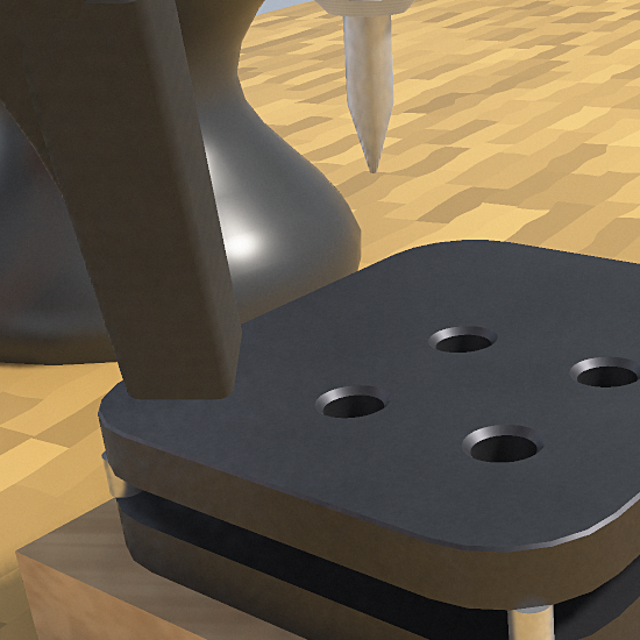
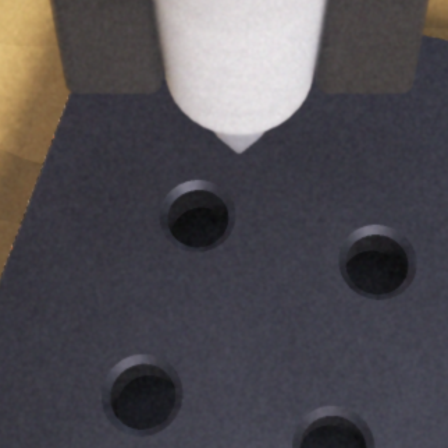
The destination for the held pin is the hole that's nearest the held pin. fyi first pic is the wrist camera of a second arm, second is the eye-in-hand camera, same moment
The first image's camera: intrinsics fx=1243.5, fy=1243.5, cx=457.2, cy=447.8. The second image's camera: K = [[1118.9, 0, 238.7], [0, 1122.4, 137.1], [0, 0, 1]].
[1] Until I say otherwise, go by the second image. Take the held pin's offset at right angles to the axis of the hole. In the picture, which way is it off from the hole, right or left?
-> right
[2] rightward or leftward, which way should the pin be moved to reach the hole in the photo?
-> leftward
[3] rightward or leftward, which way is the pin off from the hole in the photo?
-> rightward
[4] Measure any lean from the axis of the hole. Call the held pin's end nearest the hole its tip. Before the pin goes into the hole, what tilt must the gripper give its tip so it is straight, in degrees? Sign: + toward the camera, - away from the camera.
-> +3°
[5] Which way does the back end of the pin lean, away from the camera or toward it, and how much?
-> Toward the camera, 3 degrees.
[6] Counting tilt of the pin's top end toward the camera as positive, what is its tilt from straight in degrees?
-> 3°
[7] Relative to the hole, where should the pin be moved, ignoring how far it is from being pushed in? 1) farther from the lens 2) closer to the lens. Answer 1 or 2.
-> 1
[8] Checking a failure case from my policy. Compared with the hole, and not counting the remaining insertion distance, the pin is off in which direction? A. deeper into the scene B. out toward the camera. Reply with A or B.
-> B
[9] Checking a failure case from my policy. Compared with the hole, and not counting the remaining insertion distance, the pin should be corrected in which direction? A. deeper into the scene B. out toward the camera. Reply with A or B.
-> A
